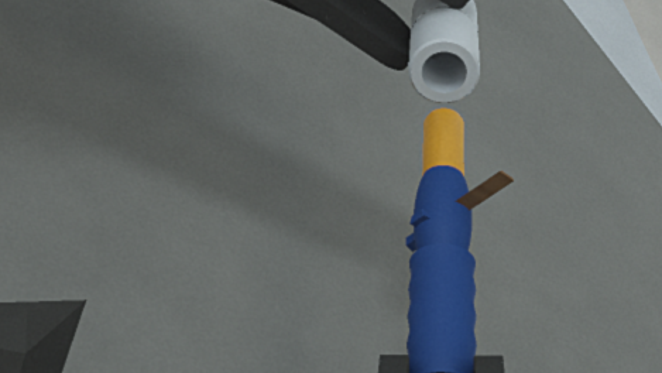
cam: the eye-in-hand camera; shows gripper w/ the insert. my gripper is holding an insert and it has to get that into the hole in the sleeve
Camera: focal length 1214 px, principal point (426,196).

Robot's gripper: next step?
Swing the insert's rear end 18 deg nearer to the camera, pivoting on its tip. Move the insert 0.6 cm nearer to the camera. Then push it straight in.
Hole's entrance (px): (444,72)
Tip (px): (443,120)
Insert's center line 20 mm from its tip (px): (442,219)
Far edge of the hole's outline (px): (444,92)
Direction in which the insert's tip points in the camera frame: [0.02, -0.76, 0.65]
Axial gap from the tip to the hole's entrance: 0.5 cm
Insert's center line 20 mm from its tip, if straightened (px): (443,186)
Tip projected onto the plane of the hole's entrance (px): (443,106)
